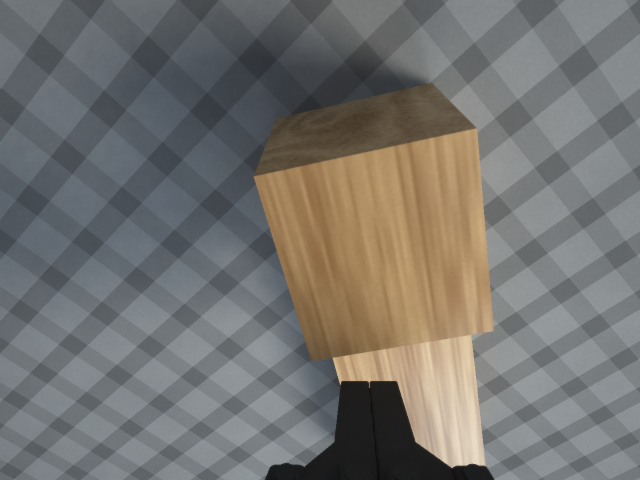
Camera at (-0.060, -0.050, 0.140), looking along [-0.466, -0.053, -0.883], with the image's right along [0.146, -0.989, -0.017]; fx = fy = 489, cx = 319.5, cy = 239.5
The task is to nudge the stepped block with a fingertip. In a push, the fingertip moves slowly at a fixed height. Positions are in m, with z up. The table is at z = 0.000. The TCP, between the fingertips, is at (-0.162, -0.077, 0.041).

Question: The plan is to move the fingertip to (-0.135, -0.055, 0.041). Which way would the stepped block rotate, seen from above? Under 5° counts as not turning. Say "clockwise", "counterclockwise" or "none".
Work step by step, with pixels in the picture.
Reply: The push goes from (368, 402) to (306, 315).
In the picture, it goes mostly up.
The center of mass is at (389, 288). Projected to the push's height, it's at (399, 338).
The push's line passes left of the center of mass.
Pushing up, left of the center of mass, turns it clockwise.
Answer: clockwise

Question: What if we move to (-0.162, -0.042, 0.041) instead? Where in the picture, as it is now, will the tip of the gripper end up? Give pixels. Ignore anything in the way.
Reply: (244, 387)

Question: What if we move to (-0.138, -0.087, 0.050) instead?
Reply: (431, 366)

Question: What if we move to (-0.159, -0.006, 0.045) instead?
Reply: (104, 374)

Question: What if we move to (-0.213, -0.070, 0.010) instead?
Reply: (321, 433)
